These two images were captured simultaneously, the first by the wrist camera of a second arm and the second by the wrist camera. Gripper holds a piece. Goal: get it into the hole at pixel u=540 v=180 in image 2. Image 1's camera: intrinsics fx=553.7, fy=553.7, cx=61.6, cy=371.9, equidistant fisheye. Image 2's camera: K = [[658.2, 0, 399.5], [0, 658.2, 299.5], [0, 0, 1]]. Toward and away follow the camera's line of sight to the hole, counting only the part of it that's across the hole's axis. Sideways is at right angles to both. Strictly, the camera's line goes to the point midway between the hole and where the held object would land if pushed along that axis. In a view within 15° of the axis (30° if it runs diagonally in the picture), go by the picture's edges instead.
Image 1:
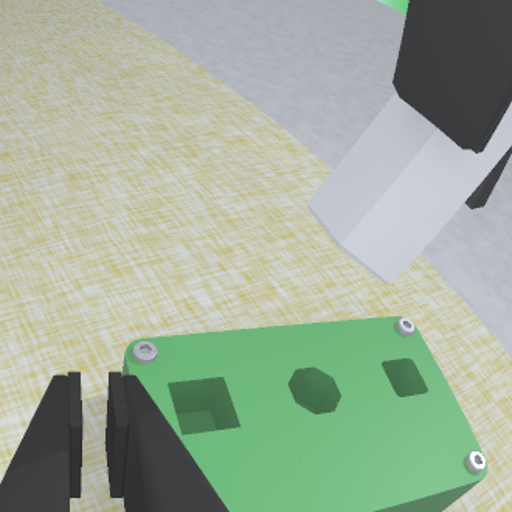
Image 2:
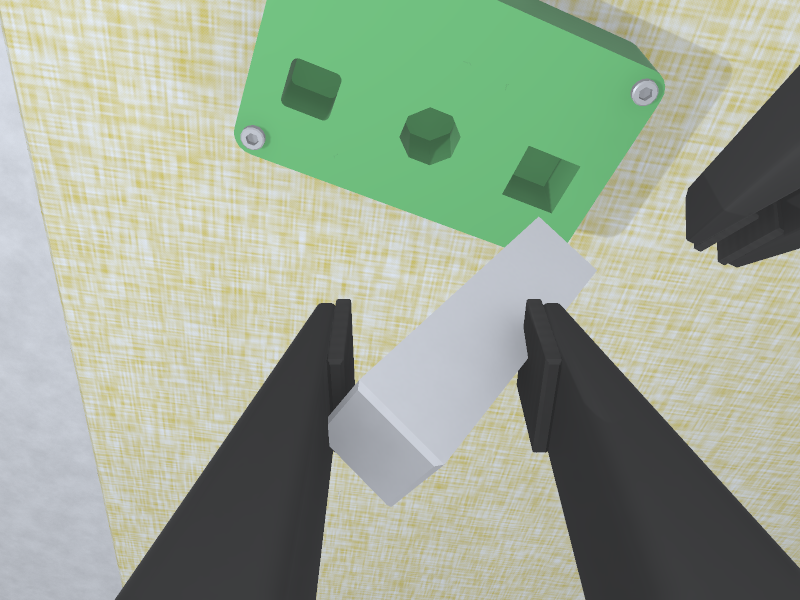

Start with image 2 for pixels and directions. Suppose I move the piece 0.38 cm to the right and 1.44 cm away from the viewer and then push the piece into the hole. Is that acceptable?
No. Tilt the piece's rear end 26° to the right and 16° away from the viewer, pivoting on its tip. Twist it 9° anticlockwise, as seen from its rear end. Then make that move, and push it straight in.
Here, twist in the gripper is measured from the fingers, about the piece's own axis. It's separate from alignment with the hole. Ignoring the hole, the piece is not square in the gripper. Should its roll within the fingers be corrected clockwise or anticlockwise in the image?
Anticlockwise
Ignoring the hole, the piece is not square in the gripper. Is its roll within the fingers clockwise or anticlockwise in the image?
Clockwise
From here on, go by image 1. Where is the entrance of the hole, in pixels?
(203, 404)
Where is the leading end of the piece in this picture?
(346, 245)
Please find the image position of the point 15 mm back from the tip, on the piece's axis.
(399, 183)
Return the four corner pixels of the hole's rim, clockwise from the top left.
(167, 383), (223, 376), (241, 427), (182, 435)
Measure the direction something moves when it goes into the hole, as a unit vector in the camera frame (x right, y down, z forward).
[0.00, 0.59, 0.81]
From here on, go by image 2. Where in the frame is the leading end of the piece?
(545, 265)
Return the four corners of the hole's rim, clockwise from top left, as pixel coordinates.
(528, 145), (580, 166), (551, 213), (501, 194)
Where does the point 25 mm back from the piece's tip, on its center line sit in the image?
(489, 325)
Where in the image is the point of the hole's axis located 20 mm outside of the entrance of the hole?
(550, 216)
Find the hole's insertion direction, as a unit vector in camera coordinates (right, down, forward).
[0.04, -0.60, 0.80]
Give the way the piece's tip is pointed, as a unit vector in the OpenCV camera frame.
[0.54, -0.44, 0.72]
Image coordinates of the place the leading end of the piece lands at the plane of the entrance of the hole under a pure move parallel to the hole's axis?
(514, 138)
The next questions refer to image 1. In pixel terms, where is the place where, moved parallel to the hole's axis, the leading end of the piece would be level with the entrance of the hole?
(256, 425)
